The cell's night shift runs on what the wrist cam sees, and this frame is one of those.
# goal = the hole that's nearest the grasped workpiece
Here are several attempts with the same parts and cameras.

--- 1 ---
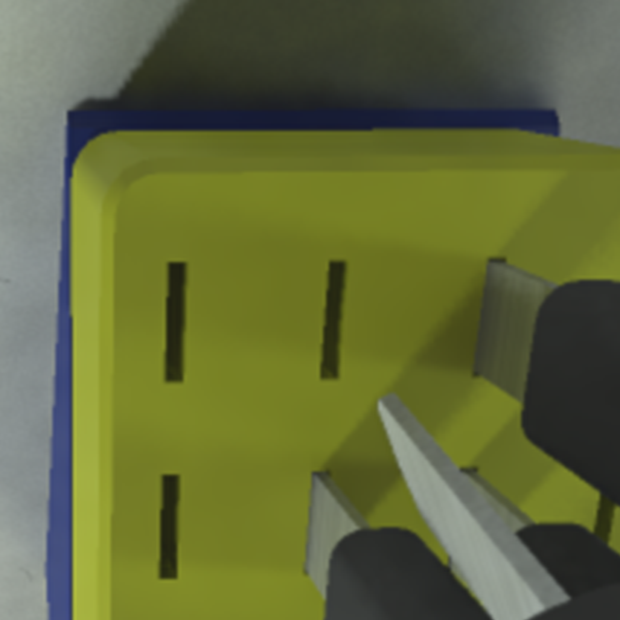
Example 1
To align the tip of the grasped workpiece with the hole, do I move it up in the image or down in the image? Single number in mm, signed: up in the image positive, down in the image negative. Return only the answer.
+7
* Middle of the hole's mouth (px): (333, 320)
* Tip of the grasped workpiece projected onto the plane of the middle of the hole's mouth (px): (328, 375)

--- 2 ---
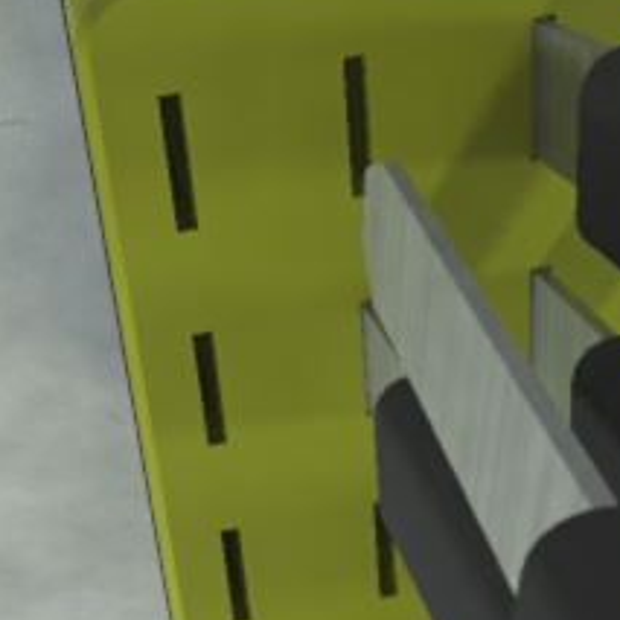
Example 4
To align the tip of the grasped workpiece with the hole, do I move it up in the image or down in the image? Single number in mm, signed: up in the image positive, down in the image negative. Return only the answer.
+3
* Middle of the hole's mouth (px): (359, 127)
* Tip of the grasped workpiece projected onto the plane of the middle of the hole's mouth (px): (328, 155)

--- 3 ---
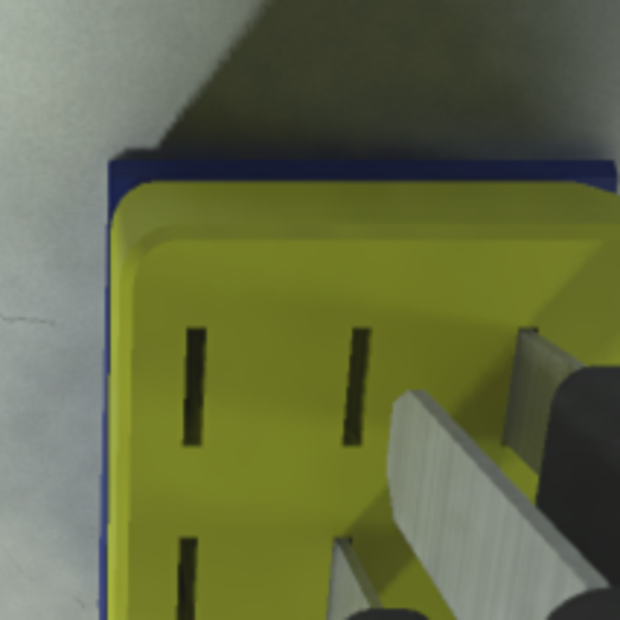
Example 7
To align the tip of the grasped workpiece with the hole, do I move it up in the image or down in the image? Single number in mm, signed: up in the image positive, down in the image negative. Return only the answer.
0
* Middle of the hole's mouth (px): (357, 388)
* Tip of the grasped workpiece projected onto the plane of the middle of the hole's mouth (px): (357, 388)

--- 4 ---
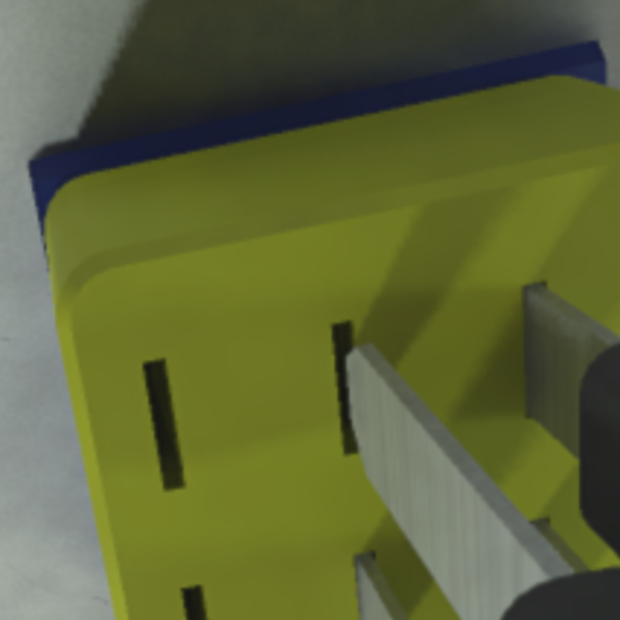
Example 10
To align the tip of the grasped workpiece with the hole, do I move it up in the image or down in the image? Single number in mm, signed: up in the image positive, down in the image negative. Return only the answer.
0
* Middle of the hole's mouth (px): (348, 389)
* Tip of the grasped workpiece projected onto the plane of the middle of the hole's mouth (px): (352, 389)

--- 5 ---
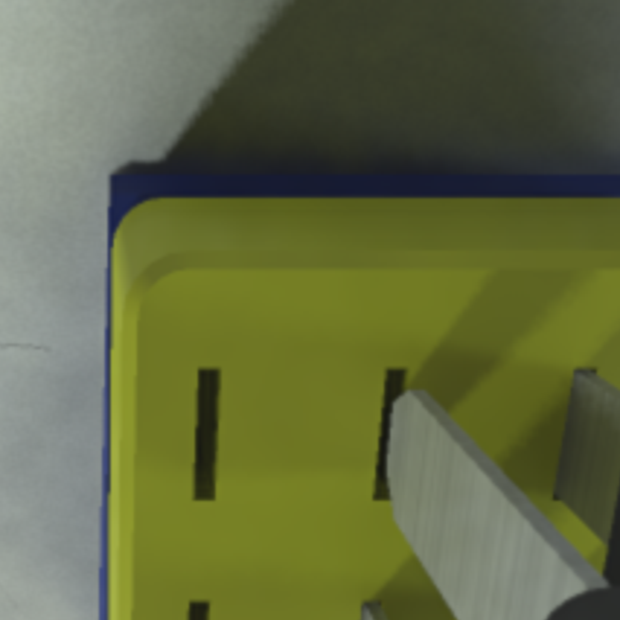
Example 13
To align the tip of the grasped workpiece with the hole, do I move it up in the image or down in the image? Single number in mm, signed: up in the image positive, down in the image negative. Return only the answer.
0
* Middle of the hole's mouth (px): (390, 435)
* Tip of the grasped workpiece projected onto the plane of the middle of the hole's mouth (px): (393, 435)

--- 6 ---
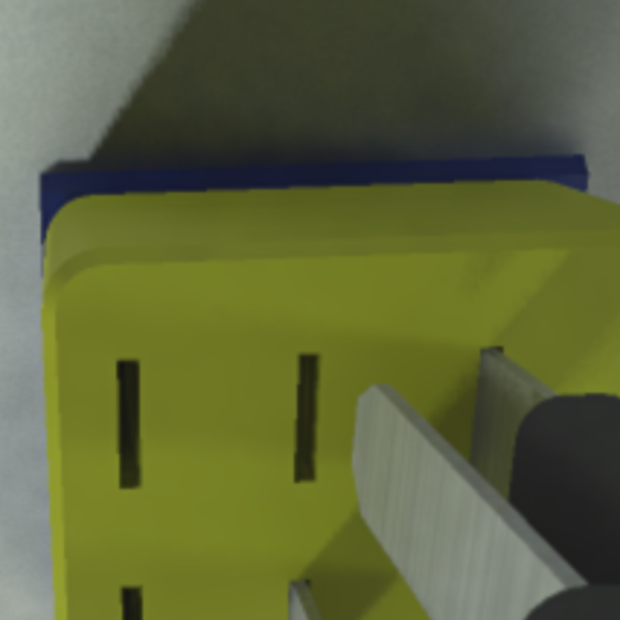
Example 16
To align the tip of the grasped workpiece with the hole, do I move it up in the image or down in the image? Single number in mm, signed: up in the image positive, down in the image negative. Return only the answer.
0
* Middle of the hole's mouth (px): (307, 419)
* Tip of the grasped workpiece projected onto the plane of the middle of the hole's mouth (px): (348, 416)
